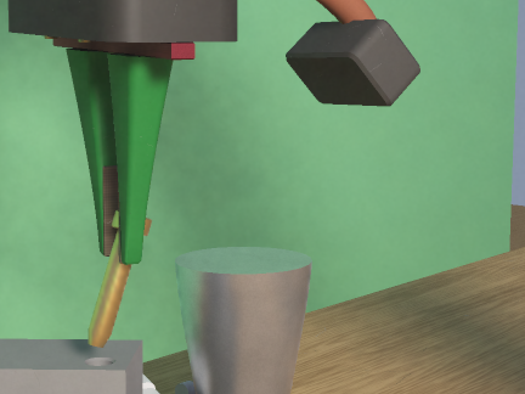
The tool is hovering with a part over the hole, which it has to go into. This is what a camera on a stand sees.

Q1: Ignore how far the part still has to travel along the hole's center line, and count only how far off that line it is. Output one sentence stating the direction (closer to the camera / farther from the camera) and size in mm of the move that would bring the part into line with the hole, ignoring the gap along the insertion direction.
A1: Move it 4 mm farther from the camera.
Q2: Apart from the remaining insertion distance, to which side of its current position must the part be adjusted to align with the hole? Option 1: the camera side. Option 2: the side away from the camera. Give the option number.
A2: 2
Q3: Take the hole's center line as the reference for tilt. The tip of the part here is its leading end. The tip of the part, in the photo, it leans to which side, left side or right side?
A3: left
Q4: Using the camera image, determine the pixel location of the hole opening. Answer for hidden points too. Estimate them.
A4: (100, 361)
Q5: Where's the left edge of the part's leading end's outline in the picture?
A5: (88, 343)
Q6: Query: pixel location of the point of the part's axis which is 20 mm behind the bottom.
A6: (110, 295)
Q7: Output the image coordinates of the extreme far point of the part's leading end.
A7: (95, 344)
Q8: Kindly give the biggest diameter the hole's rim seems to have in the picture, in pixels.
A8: 26 px
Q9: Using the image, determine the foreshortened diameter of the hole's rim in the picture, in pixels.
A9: 7 px
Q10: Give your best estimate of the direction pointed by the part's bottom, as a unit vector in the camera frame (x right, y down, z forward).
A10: [-0.27, 0.96, -0.07]
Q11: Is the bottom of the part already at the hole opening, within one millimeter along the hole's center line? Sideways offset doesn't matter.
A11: no
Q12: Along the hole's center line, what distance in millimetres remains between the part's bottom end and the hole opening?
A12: 7 mm
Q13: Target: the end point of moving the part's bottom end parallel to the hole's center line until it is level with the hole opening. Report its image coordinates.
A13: (95, 364)
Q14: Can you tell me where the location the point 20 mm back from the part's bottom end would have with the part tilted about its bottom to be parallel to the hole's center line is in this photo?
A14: (95, 294)
